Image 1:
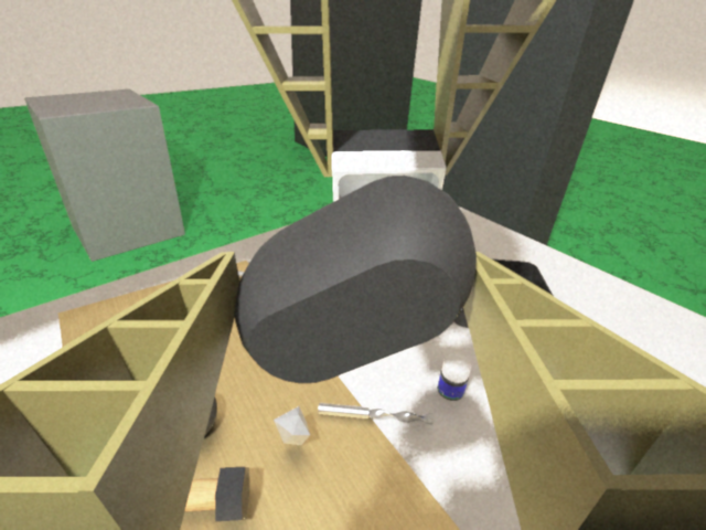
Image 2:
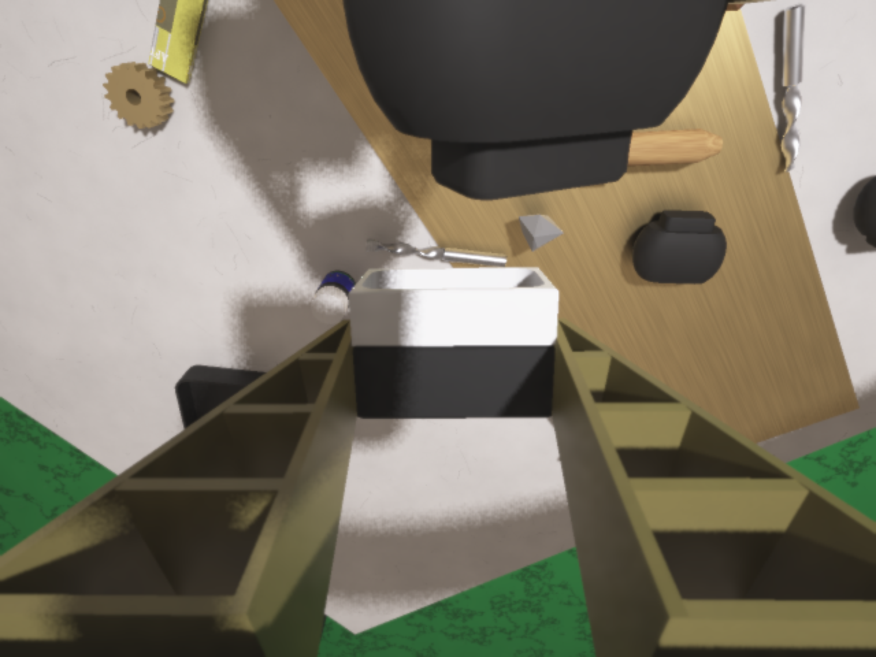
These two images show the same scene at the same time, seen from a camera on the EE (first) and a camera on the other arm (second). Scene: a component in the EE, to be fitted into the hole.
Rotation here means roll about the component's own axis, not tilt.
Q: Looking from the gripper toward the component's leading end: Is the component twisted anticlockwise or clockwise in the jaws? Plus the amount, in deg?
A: Anticlockwise, 30°
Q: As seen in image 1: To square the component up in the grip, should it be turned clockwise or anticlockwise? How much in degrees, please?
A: Clockwise, 30°
